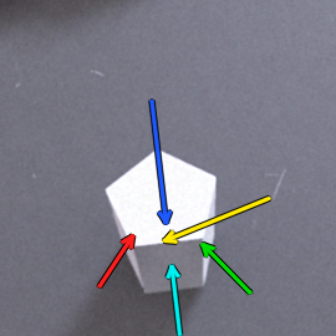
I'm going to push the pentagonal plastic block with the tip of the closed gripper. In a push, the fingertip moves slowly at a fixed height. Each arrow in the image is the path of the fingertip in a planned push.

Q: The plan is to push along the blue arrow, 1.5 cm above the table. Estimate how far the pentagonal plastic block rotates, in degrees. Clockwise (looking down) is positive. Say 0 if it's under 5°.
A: 0

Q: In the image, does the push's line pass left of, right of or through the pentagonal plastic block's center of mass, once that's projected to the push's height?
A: Through it

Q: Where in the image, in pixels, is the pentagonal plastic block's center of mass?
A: (167, 228)

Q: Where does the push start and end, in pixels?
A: From (151, 101) to (166, 222)
